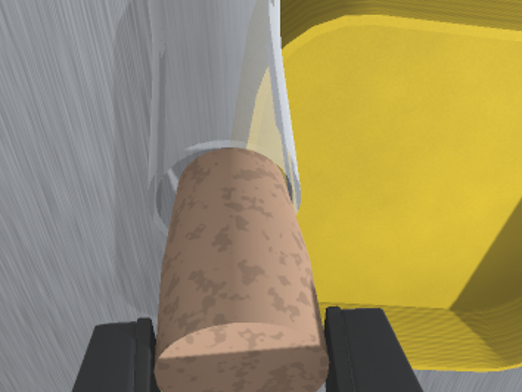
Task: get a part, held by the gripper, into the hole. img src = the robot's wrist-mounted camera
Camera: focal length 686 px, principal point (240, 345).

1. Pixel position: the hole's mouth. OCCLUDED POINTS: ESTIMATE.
(224, 202)
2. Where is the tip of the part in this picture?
(231, 190)
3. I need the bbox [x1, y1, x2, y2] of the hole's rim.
[155, 147, 292, 248]
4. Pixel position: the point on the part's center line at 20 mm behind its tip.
(237, 293)
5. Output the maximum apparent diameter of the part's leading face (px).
107
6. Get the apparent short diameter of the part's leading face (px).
80
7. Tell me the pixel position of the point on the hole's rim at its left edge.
(156, 206)
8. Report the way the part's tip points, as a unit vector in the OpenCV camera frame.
[-0.05, -0.82, 0.57]
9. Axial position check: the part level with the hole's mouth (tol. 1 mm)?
Yes
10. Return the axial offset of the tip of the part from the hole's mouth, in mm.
0.1
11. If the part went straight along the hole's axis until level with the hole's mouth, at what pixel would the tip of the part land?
(231, 190)
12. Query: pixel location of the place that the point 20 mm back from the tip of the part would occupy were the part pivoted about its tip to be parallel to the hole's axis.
(237, 293)
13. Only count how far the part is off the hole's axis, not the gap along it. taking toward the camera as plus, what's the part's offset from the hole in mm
+2.5 mm
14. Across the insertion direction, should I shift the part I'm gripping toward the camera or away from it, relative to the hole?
I should shift it away from the camera.
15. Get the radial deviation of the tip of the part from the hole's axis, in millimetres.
2.7
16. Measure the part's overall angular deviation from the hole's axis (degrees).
0
